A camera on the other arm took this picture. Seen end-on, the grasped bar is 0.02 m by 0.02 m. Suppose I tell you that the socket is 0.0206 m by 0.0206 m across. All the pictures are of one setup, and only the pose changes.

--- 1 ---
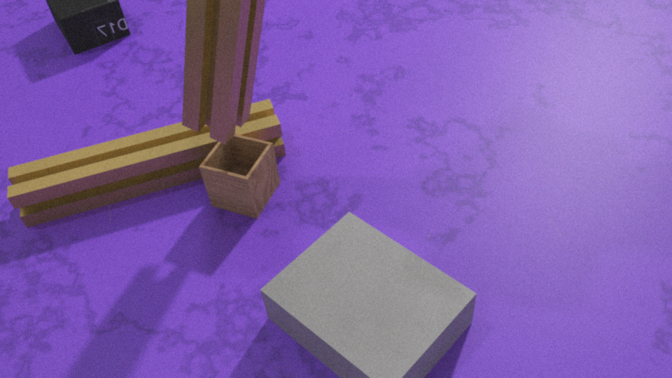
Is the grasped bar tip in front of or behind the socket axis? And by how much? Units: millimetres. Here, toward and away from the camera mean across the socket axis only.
Behind, 3 mm

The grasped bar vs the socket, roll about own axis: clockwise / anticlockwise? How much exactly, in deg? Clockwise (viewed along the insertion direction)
0°
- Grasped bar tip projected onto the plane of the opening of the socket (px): x=225, y=152
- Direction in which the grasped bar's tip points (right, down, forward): [-0.21, 0.67, 0.72]

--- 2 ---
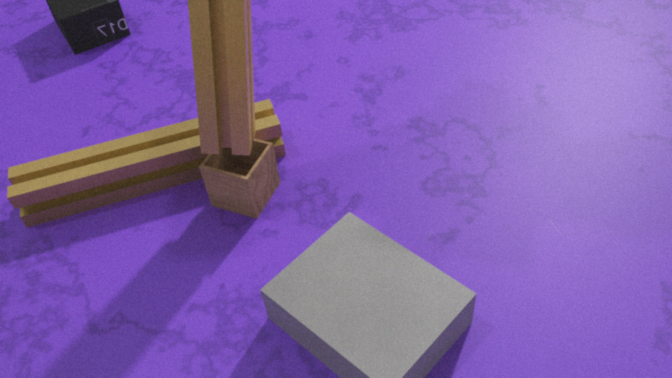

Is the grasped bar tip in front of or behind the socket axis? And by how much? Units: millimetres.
Behind, 1 mm

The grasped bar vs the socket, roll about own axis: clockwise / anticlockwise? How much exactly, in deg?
Anticlockwise, 23°
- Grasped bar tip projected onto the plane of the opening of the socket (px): x=232, y=153
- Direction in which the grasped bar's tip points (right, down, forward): [-0.04, 0.83, 0.55]

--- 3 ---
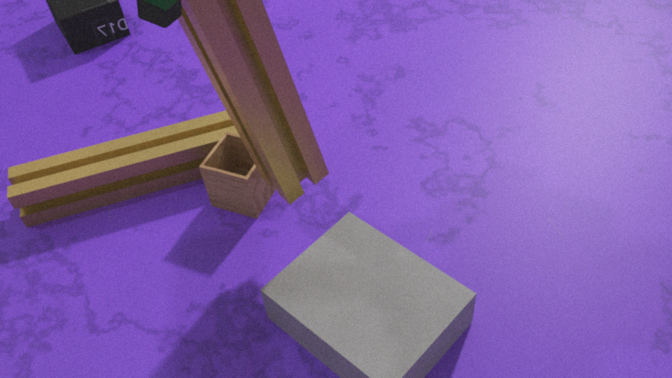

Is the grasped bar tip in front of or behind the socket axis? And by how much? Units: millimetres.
In front, 26 mm

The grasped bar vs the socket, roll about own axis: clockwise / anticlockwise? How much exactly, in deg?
Clockwise, 29°
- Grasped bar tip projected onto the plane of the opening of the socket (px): x=296, y=186
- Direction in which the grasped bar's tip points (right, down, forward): [0.22, 0.58, 0.78]

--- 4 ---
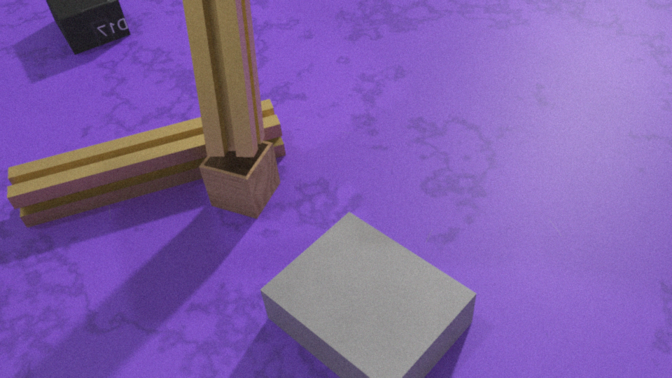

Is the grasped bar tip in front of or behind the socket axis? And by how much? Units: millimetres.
Behind, 2 mm

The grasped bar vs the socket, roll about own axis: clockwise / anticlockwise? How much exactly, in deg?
Anticlockwise, 17°
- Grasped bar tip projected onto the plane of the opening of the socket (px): x=238, y=151
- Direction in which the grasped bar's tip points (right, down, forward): [0.04, 0.87, 0.49]

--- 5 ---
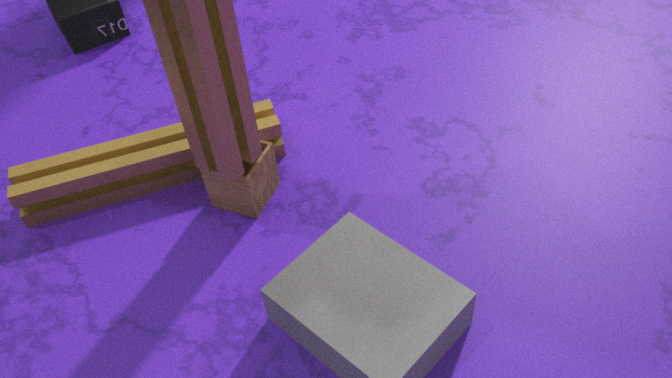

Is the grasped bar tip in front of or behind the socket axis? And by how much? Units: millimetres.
In front, 5 mm

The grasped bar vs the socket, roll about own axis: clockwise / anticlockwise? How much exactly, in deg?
Clockwise, 9°
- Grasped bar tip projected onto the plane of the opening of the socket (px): x=230, y=164
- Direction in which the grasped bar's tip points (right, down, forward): [0.04, 0.64, 0.77]

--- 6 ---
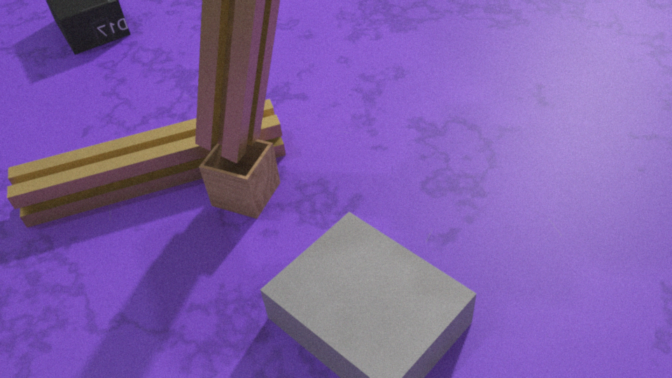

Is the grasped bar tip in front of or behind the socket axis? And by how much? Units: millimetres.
Behind, 4 mm

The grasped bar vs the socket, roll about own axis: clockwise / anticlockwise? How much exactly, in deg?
Clockwise, 1°
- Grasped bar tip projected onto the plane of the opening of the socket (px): x=230, y=149
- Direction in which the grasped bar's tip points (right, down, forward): [-0.20, 0.66, 0.72]

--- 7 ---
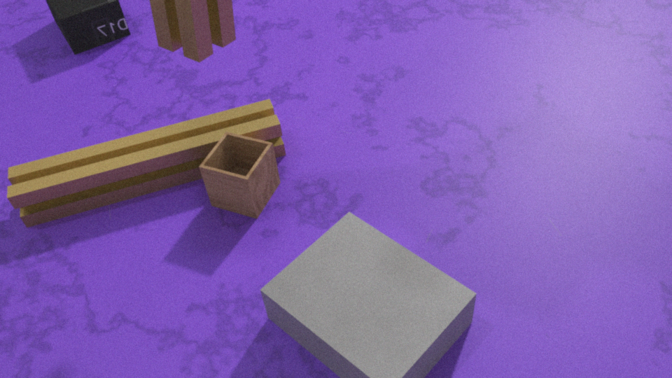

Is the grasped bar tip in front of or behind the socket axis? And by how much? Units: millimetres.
Behind, 3 mm

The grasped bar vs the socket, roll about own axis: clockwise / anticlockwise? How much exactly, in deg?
Clockwise, 10°
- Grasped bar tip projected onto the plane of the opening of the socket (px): x=227, y=151
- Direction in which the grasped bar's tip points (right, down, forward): [-0.02, 0.74, 0.67]
